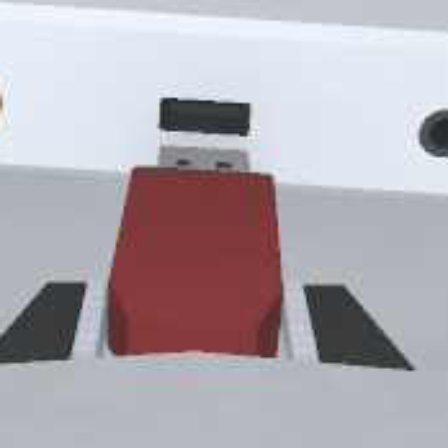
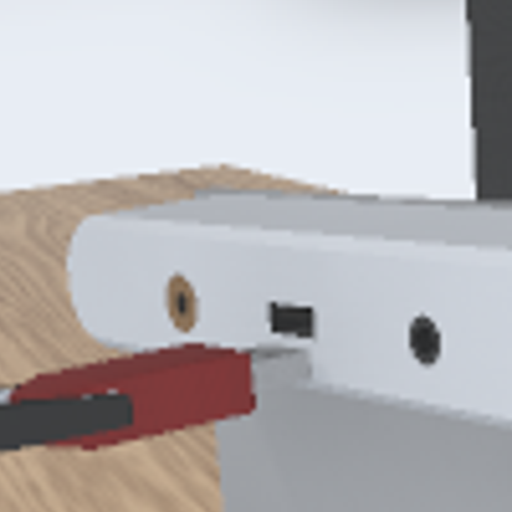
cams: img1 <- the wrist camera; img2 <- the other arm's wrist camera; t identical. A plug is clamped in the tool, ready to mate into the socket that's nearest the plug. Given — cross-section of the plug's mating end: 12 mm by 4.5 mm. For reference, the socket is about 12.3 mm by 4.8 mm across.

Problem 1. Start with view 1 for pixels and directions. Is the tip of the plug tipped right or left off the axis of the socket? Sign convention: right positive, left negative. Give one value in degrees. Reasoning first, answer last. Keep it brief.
Tip at (203, 162)
30 mm back along its center line: (196, 273)
If it were straight, that would be at (203, 271)
The difference has a component of 6.8 px left
At about 9.06 px/mm, that's 6.8 / 9.06 = 0.8 mm
Its tail end leans asin(0.8 / 30) = 2° that way, so its tip points right
So: 2
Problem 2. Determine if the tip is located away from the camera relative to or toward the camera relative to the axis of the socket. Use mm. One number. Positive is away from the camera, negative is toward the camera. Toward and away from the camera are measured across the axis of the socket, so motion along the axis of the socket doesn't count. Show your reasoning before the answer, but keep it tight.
View 1: tip at (203, 162), socket at (204, 116)
View 2: tip at (289, 361), socket at (292, 320)
Let g be the gap along the axis, d the offset away from view 1's camera, and s the offset to the right in view 1
s ≈ -0.2 mm
In view 1 it looks 6.1 mm out along the axis: 0.36 g + 0.93 d = 6.1
In view 2 it looks 1.5 mm out along the axis: 0.83 g + 0.07 d - 0.55 s = 1.5
Solving: g = 1.2 mm, d = 6.1 mm
So: 6.1
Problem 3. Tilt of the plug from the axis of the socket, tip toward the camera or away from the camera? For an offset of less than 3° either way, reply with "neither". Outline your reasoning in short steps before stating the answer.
If it were straight, the plug would be seen about 24° from end-on
It's seen about 24° from end-on
Its tail end leans 24 - 24 = 0°
So: neither
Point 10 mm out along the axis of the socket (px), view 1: (204, 145)
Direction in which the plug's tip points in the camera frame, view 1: [0.07, -0.45, 0.89]
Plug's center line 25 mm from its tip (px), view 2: (150, 392)
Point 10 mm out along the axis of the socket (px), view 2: (238, 331)
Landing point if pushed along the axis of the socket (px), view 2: (296, 360)
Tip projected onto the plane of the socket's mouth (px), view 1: (203, 158)
